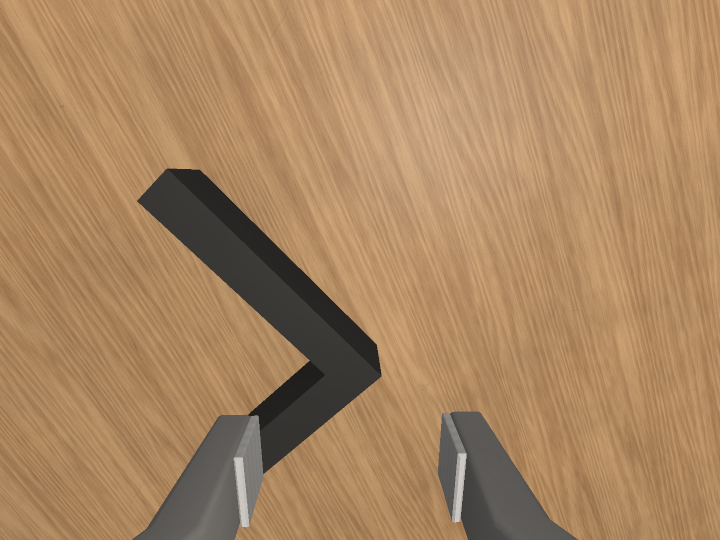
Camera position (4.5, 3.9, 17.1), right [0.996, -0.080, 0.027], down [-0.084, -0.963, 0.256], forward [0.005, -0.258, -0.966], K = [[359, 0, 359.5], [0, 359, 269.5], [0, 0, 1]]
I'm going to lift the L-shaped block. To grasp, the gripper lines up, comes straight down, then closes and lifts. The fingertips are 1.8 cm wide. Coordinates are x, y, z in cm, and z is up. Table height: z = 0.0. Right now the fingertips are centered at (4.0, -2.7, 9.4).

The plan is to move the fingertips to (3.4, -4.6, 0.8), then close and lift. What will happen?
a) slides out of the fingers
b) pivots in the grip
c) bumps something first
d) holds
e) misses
d

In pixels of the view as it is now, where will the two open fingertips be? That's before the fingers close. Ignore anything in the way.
(298, 352) and (388, 351)
